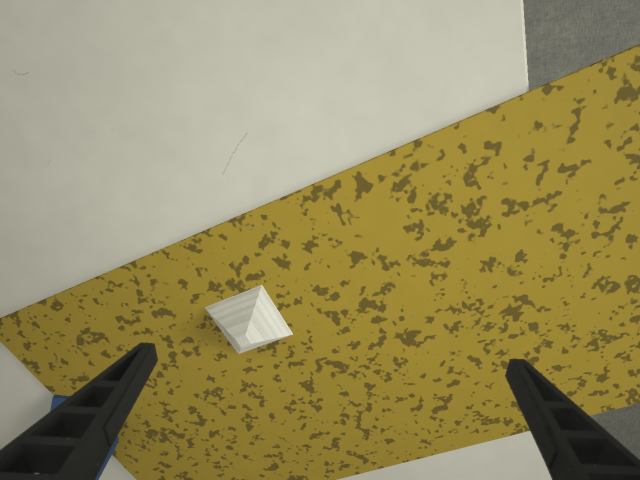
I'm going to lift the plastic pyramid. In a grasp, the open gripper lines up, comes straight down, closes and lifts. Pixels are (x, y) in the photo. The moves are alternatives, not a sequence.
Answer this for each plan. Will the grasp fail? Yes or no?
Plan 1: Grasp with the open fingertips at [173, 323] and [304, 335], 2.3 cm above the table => Yes
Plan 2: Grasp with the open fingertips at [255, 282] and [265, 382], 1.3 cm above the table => Yes
